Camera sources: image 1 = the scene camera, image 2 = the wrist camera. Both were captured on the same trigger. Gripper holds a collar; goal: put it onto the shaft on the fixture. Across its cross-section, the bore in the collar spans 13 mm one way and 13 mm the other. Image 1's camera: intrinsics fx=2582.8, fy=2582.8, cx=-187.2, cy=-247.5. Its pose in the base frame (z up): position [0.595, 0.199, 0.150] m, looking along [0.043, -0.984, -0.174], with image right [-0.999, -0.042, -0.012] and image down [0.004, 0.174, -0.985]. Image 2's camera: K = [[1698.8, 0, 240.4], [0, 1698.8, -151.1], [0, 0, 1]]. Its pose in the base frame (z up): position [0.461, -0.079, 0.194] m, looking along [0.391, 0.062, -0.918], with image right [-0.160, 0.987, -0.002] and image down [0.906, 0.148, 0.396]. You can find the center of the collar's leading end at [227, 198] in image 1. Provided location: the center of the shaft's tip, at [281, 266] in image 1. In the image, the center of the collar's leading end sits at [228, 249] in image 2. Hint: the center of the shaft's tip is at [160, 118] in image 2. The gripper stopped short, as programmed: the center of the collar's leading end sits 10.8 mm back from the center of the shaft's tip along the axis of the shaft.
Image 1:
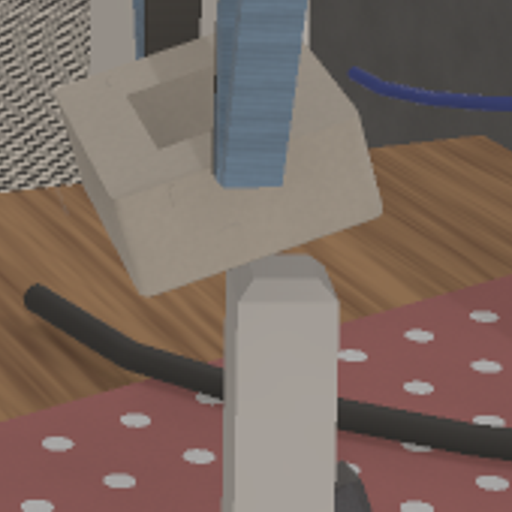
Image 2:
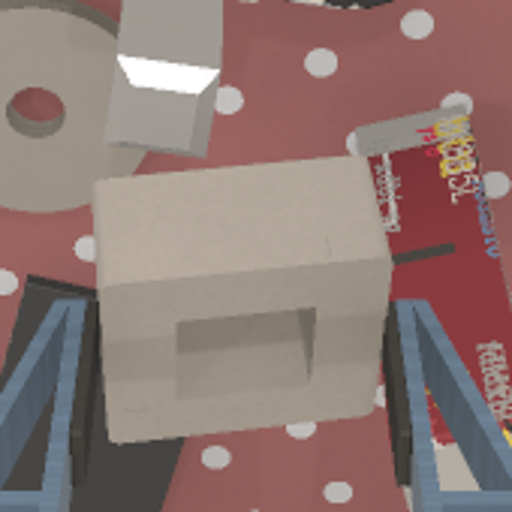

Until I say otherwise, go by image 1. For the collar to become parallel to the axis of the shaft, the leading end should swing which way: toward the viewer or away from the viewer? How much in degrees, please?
13 deg toward
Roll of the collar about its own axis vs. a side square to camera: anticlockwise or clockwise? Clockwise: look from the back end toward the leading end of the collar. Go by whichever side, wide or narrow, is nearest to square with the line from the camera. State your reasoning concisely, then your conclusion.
Across its leading end, its midline runs from [110, 239] to [344, 157]
Square to the camera, that would run from [106, 229] to [349, 166]
So it's rolled about 9° anticlockwise
Final answer: anticlockwise
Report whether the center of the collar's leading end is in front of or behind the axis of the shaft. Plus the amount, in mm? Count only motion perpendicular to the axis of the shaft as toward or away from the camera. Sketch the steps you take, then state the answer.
Image 1: leading end at [227, 198], shaft at [281, 266]
Image 2: leading end at [228, 249], shaft at [160, 118]
Let g be the gap along the axis, d the offset away from image 1's camera, and s the offset to the right in image 1
s ≈ -5.9 mm
In image 1 it looks 6.8 mm out along the axis: 0.93 g + 0.36 d = 6.8
In image 2 it looks 7.8 mm across the axis (right is positive): -0.98 d + 0.2 s = 7.8
Solving: g = 10.9 mm, d = -9.2 mm
Final answer: 9.2 mm in front
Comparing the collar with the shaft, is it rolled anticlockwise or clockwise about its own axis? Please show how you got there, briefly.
Across its leading end, its midline runs from [110, 239] to [344, 157]
Matched to the shaft, that would run from [106, 229] to [349, 167]
So it's rolled about 9° anticlockwise
Final answer: anticlockwise
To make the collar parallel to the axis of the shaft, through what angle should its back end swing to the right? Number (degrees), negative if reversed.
14
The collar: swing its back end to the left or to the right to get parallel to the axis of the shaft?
right
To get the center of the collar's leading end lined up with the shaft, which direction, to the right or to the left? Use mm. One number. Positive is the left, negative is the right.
-5.9
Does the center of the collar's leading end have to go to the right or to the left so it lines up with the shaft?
right
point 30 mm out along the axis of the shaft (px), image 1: [287, 1]
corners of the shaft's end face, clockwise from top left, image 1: [246, 254], [309, 255], [318, 278], [254, 278]
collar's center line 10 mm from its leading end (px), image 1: [204, 117]
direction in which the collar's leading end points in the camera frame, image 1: [0.29, 0.90, 0.33]
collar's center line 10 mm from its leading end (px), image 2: [242, 336]
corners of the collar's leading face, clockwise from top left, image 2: [90, 177], [368, 151], [351, 312], [100, 339]
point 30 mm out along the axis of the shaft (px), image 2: [145, 305]
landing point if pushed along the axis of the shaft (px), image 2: [229, 186]
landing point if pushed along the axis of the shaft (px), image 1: [225, 295]
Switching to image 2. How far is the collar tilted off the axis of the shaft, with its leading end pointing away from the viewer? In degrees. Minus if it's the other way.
-17
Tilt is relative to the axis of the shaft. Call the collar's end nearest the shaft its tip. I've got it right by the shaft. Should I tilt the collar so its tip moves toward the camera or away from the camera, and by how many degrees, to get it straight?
Tip away from the camera, 17°
